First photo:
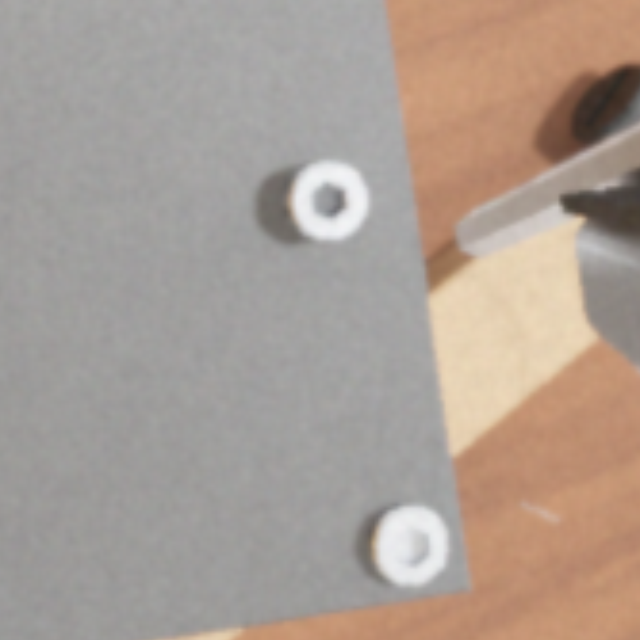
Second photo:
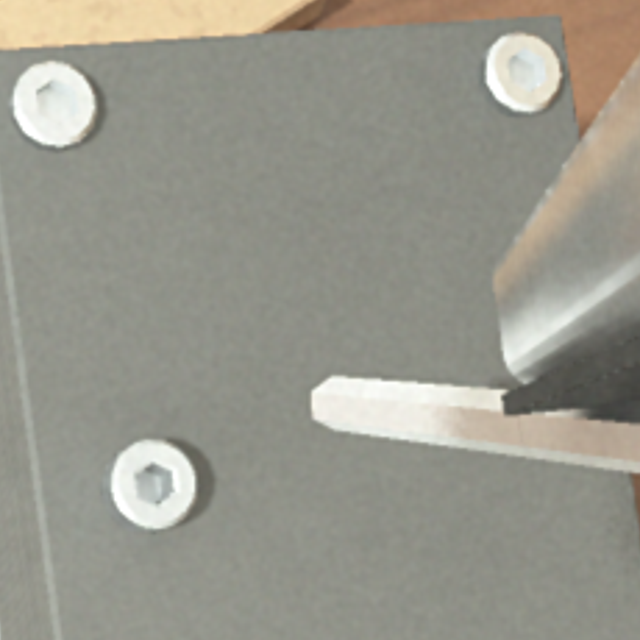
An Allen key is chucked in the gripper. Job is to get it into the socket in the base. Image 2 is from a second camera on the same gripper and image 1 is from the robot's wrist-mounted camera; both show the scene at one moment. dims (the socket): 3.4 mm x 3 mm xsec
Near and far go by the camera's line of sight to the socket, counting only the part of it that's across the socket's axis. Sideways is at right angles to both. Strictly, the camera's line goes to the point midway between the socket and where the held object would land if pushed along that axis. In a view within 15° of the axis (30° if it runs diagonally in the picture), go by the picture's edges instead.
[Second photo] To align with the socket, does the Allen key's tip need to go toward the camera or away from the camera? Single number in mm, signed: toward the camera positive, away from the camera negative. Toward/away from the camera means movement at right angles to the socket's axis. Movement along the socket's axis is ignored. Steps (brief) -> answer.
The second photo: tip at (332, 403), socket at (156, 483)
The first photo: tip at (476, 235), socket at (330, 201)
Let g be the gap along the axis, d the offset away from the second photo's camera, and s the offset downward in the second photo
s ≈ 0.1 mm
In the second photo it looks 11.3 mm out along the axis: 0.32 g + 0.95 d = 11.3
In the first photo it looks 9.7 mm out along the axis: 0.26 g - 0.73 d - 0.63 s = 9.7
Solving: g = 36.5 mm, d = -0.4 mm
Final answer: -0.4
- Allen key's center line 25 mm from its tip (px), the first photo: (611, 171)
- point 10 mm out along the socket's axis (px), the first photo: (360, 209)
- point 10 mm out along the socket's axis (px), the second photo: (196, 464)
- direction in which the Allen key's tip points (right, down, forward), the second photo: [-0.24, -0.14, 0.96]
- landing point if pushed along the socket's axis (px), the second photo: (152, 487)
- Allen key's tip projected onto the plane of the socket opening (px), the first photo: (334, 197)
